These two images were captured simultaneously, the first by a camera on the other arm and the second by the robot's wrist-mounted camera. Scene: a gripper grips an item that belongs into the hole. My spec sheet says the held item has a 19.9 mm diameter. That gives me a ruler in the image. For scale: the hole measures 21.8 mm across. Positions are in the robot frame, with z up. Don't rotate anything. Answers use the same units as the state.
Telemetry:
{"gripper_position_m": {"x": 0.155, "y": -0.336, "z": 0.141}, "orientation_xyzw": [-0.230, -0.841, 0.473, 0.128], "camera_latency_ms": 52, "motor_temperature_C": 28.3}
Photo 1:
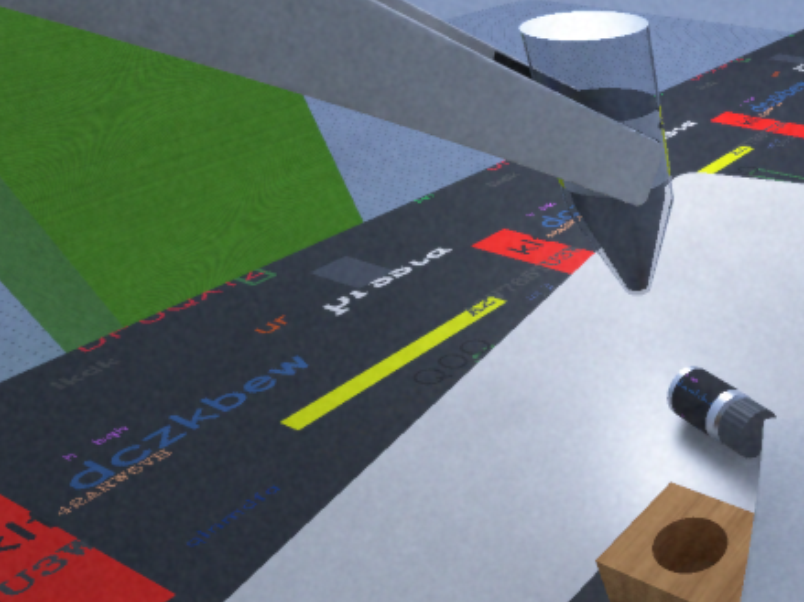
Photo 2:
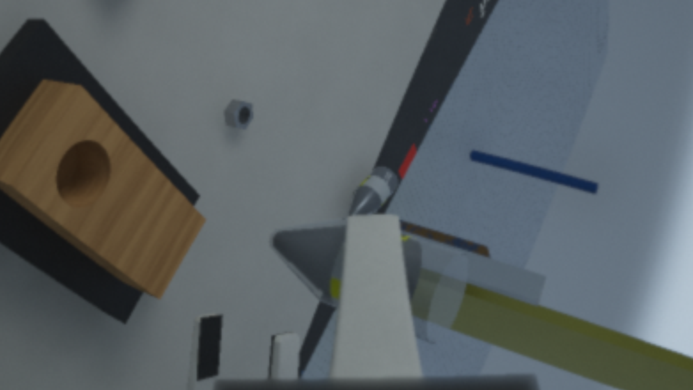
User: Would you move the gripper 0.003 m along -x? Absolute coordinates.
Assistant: {"x": 0.152, "y": -0.336, "z": 0.141}
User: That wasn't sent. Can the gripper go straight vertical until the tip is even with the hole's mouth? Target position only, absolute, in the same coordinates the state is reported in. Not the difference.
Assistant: {"x": 0.155, "y": -0.336, "z": 0.061}
